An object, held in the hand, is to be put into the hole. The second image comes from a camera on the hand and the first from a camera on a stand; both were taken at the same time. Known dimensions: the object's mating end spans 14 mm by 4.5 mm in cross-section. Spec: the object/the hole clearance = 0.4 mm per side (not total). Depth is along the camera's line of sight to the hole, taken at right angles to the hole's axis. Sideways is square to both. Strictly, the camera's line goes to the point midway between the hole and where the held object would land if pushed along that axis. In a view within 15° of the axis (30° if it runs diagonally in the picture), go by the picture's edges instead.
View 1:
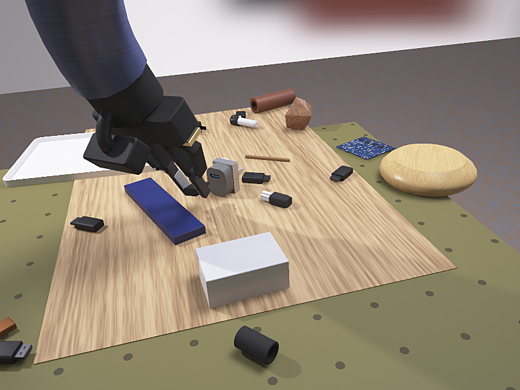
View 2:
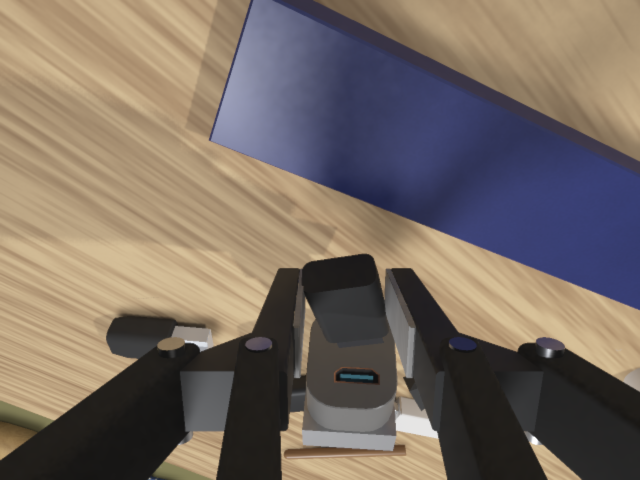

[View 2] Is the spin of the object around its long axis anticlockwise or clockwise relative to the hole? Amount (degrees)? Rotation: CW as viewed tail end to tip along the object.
anticlockwise, 3.7°
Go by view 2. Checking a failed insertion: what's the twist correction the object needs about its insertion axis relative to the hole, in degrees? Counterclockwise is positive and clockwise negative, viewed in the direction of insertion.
-3.7°
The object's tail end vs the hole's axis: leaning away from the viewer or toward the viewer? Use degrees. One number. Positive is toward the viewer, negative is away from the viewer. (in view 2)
11.1
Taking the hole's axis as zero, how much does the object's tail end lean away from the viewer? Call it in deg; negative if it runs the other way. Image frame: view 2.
-11.1
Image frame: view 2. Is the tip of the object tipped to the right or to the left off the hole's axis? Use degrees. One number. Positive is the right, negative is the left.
11.1
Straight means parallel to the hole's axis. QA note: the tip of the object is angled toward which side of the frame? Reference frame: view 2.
Right
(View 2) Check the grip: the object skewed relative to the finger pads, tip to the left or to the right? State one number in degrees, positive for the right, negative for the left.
12.6
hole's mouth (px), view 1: (214, 176)
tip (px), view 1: (204, 183)
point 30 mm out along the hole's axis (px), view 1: (200, 186)
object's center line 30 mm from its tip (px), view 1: (193, 190)
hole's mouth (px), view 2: (356, 375)
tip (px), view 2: (360, 339)
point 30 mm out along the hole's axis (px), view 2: (362, 321)
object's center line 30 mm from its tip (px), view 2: (343, 289)
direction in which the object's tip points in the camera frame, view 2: [0.22, 0.60, 0.77]
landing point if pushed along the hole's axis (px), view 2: (357, 375)
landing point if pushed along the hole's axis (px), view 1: (214, 176)
